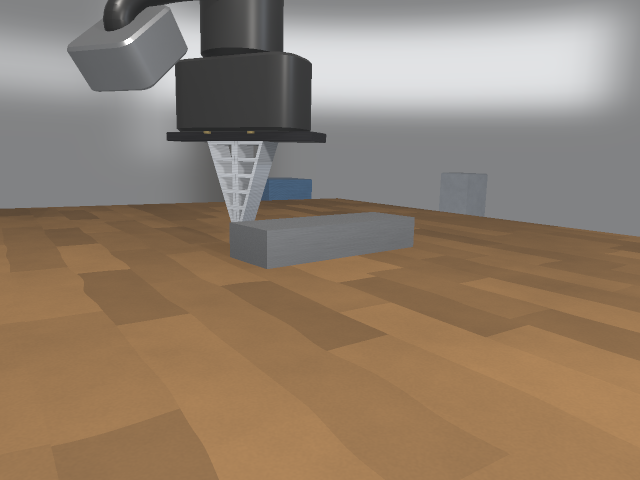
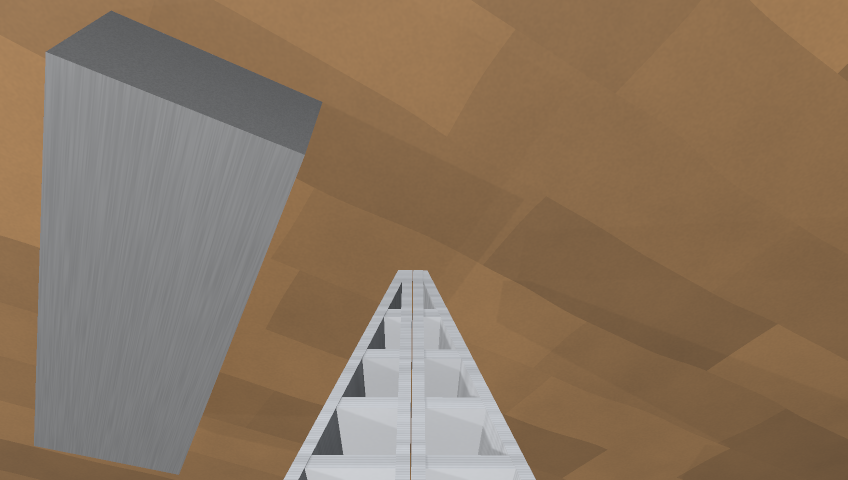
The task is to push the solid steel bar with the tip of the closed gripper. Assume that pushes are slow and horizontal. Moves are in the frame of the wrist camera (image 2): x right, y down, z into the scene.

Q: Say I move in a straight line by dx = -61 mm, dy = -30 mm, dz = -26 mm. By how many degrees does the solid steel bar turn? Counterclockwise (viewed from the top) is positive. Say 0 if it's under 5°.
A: 33

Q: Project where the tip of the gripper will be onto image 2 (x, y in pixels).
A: [82, 146]

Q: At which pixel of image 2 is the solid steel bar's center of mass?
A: [153, 303]
